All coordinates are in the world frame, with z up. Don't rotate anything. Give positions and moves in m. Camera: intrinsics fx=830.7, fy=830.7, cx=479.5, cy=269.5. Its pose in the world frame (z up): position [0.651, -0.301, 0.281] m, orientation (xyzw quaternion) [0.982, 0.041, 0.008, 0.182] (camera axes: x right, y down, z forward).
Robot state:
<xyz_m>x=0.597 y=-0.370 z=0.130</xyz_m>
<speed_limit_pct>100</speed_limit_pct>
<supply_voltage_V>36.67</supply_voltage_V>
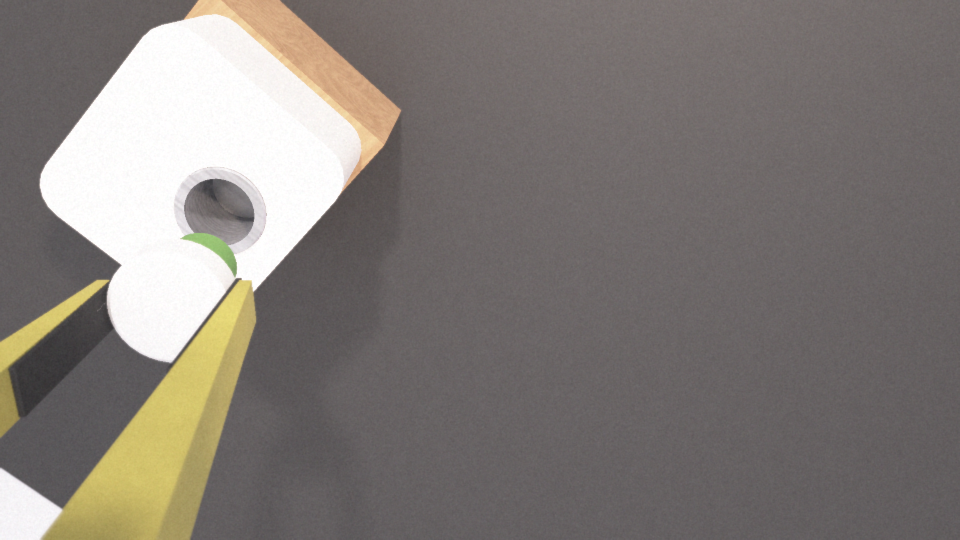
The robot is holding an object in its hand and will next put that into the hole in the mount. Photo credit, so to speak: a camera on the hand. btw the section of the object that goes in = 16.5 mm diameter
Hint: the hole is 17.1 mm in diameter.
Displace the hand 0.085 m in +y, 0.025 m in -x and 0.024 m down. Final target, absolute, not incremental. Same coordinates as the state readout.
x=0.572 y=-0.285 z=0.106

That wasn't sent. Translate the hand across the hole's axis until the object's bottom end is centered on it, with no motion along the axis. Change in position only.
x=-0.004 y=0.004 z=0.000
